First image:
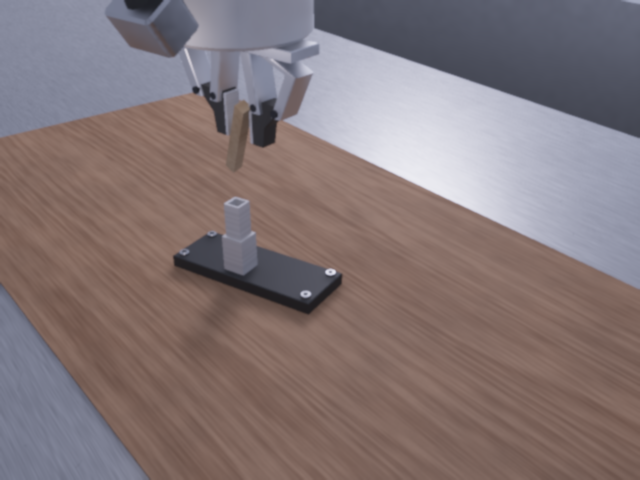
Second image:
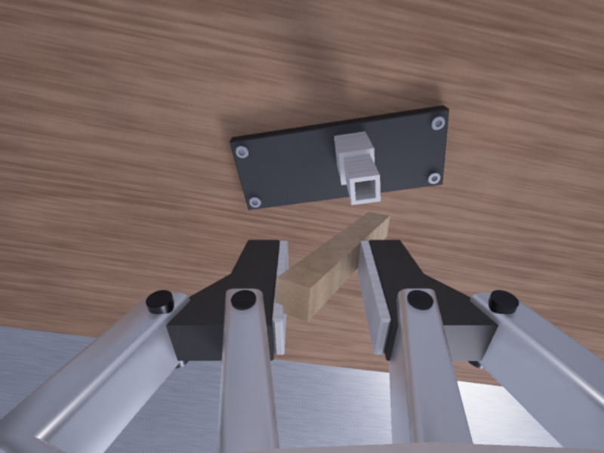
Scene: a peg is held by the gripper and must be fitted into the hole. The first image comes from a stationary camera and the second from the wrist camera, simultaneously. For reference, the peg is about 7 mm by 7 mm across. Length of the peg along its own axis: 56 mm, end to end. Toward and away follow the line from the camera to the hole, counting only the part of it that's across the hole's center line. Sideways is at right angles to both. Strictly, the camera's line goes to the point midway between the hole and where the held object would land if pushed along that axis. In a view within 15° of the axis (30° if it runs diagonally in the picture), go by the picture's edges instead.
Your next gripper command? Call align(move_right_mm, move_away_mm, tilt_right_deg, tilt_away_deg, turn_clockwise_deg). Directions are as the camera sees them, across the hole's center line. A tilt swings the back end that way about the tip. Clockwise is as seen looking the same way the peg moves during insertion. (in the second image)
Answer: align(-0.2, 0.0, 20, 26, -9)
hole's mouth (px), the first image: (236, 202)
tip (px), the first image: (233, 166)
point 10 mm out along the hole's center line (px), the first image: (235, 187)
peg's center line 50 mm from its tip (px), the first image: (242, 113)
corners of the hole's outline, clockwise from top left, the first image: (227, 203), (235, 198), (245, 201), (237, 206)
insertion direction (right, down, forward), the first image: [0.01, 0.87, 0.50]
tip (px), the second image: (377, 224)
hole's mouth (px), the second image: (365, 190)
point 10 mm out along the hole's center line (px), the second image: (369, 202)
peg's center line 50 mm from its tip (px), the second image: (307, 285)
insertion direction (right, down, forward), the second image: [0.00, -0.55, 0.84]
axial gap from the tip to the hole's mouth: 24.6 mm
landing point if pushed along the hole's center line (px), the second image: (365, 190)
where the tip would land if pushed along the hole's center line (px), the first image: (236, 202)
